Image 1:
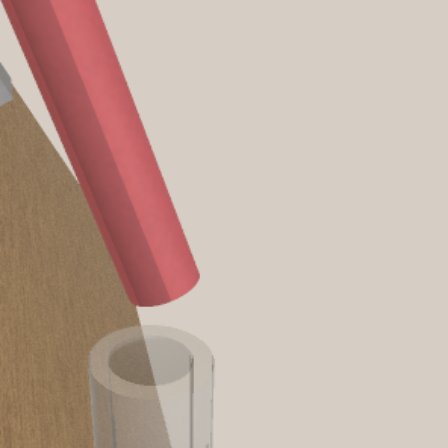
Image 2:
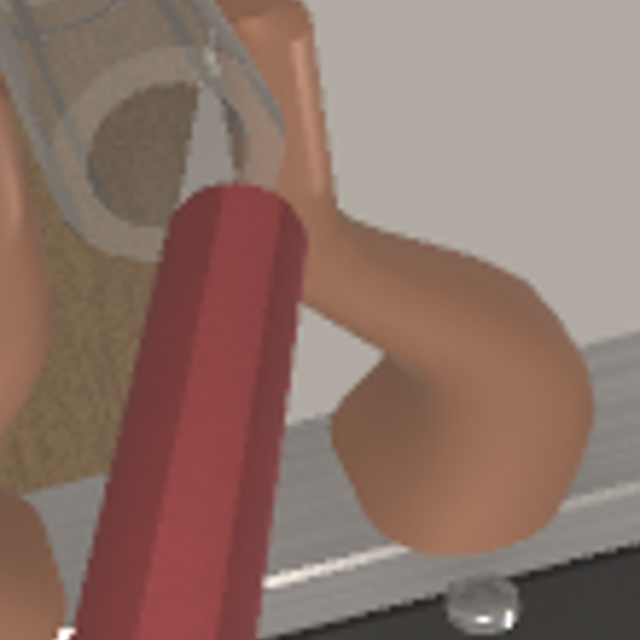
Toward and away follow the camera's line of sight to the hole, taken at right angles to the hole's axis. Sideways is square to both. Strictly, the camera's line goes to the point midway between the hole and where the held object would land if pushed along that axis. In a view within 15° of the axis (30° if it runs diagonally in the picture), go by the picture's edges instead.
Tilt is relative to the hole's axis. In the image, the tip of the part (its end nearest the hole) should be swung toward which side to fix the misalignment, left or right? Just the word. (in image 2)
left

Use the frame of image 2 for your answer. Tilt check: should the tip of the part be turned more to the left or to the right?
left

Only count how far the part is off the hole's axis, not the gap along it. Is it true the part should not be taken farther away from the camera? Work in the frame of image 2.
Yes

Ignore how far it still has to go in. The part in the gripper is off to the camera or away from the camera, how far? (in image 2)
Away from the camera, 1.4 mm.

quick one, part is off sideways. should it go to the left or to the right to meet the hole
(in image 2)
to the left
